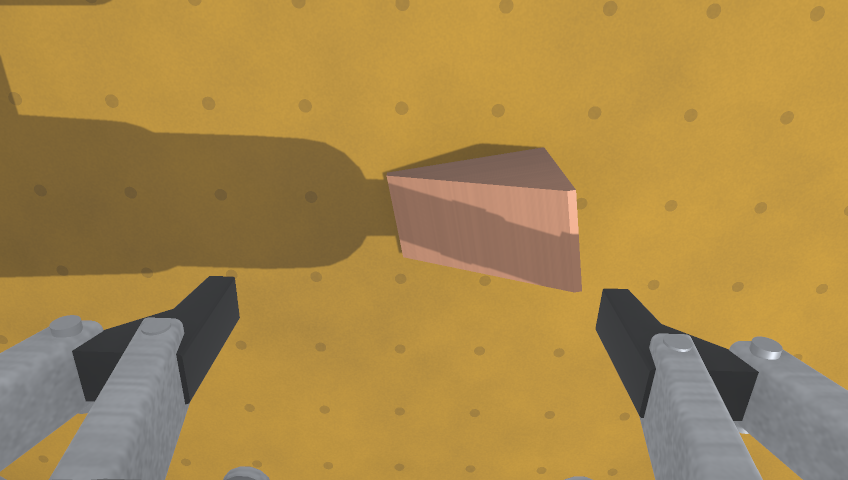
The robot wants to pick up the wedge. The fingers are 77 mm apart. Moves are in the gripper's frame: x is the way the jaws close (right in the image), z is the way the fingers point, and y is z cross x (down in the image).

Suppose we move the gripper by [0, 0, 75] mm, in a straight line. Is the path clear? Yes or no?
No

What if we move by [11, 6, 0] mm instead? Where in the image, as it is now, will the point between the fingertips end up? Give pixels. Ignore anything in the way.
[468, 329]

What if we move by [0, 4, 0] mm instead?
[417, 321]
